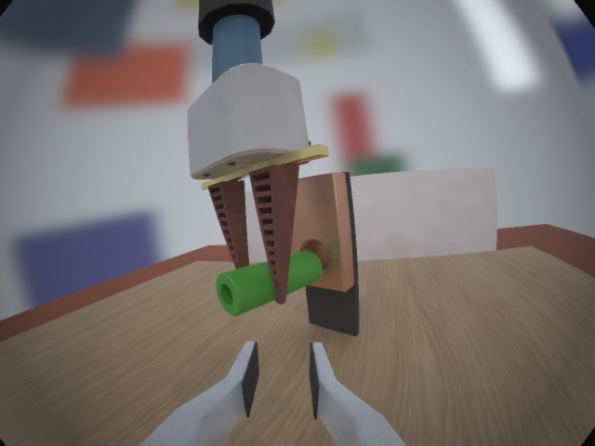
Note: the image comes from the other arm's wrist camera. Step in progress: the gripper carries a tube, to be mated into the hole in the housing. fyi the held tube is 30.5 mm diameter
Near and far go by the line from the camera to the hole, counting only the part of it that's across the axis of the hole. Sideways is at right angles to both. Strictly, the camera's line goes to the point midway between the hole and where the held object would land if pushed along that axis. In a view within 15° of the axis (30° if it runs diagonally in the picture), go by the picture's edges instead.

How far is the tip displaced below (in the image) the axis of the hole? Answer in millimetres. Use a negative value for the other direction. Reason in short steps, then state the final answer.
Tip at [308, 266], hole at [314, 256]
Gap along the axis ≈ 9.9 mm
Pushed straight in, it lands at [314, 263]
Its miss has a component of 6.7 px toward the bottom of the picture
Scale that way ≈ 1.05 px/mm
Offset = 6.7 / 1.05 = 6.4 mm
So: 6.4
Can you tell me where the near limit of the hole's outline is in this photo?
[325, 250]
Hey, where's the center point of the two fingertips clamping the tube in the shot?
[263, 297]
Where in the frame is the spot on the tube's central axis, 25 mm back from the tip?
[290, 273]
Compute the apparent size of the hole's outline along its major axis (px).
33 px
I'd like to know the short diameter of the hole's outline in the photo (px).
25 px
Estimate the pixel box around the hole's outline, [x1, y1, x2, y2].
[301, 240, 327, 272]
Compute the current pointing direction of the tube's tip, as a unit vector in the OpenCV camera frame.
[0.67, -0.10, 0.74]
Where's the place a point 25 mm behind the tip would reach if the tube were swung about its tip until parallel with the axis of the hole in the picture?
[290, 275]
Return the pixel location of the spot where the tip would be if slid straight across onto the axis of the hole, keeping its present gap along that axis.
[307, 259]
